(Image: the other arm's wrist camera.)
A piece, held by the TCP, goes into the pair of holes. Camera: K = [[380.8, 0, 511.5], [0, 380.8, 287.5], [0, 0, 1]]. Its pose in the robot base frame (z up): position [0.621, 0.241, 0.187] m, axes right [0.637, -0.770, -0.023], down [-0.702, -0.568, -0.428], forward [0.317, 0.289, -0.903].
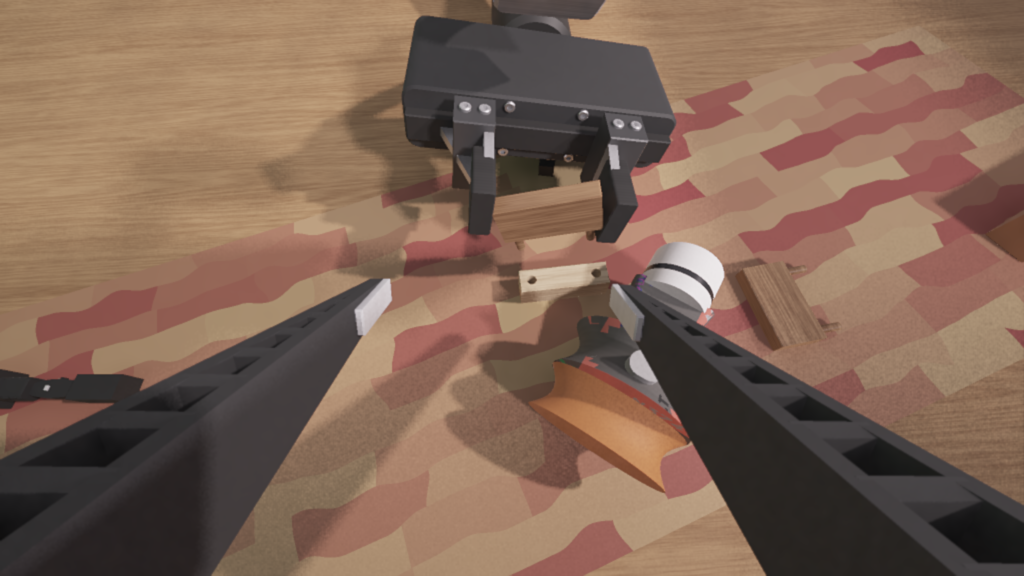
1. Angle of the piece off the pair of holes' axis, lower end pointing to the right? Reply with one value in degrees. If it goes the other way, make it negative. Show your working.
Lower end at (555,242)
30 mm back along its center line: (546,205)
If it were straight, that would be at (561,203)
The difference has a component of 14.2 px to the left
At about 2.47 px/mm, that's 14.2 / 2.47 = 5.7 mm
Its back end leans asin(5.7 / 30) = 11° that way, so its lower end points to the right
So: 11
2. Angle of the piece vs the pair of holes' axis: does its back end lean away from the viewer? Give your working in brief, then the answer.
Lower end at (555,242)
30 mm back along its center line: (546,205)
If it were straight, that would be at (561,203)
The difference has a component of 3.5 px toward the viewer
At about 2.0 px/mm, that's 3.5 / 2.0 = 1.8 mm
Its back end leans asin(1.8 / 30) = 3° that way, so its lower end points away from the viewer
So: No
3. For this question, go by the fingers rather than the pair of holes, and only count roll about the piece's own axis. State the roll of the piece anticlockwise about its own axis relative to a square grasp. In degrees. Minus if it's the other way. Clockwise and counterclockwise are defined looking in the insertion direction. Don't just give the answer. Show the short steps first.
Across its lower end, its midline runs from (517,248) to (594,237)
Square in the fingers, that would run from (517,247) to (594,237)
So it's rolled about 1° anticlockwise
So: 1
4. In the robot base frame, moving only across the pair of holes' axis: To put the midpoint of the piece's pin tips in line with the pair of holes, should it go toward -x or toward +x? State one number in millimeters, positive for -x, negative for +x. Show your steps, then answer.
Move to the right ≈ 7.1 mm, along [0.46, -0.89, 0.00]
Move away from the viewer ≈ -7.7 mm, along [0.89, 0.46, 0.00]
x: 7.1 × 0.46 + -7.7 × 0.89 = -3.6 mm
So: 3.6
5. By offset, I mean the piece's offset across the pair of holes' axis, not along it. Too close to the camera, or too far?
Too far.
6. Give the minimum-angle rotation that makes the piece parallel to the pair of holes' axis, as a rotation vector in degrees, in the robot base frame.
[8, 8, 0]
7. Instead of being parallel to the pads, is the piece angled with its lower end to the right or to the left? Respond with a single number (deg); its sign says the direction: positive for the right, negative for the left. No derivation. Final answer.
21
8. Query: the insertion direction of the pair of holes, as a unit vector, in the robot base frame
[0.00, 0.00, -1.00]
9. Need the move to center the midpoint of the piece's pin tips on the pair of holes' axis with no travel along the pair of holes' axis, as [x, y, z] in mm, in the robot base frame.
[-3.6, -9.8, 0.0]
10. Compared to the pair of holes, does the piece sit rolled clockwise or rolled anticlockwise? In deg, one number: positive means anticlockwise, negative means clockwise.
-5
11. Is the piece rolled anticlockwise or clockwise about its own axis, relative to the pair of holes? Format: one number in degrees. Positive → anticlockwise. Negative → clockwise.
-5
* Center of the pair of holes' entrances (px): (563,276)
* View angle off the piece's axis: 31°
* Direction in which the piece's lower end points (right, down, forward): [0.22, 0.40, 0.89]
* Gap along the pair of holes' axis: 17.7 mm
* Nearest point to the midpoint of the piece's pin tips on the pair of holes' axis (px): (567,259)
